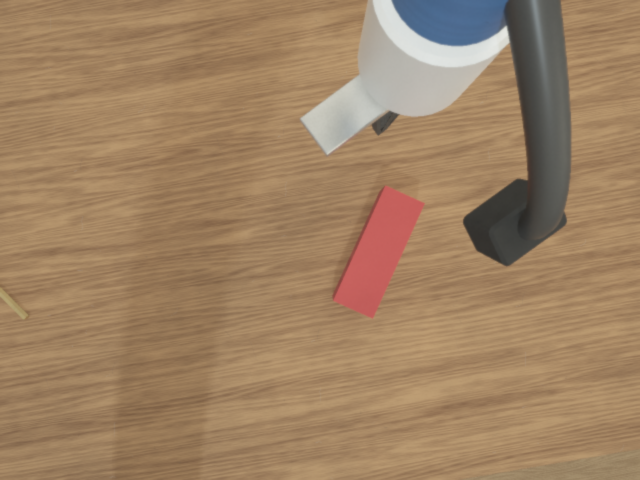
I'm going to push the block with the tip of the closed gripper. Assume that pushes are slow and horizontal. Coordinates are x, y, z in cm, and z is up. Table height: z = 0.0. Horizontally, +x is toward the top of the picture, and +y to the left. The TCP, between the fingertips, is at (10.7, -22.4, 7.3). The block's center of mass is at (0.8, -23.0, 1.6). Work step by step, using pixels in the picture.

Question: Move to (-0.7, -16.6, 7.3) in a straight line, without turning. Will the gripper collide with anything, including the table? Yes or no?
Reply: Path of the gripper's tip: (379, 129) to (306, 271)
Height above the table: 7.3 cm to 7.3 cm
Nothing is in the way.
Answer: No
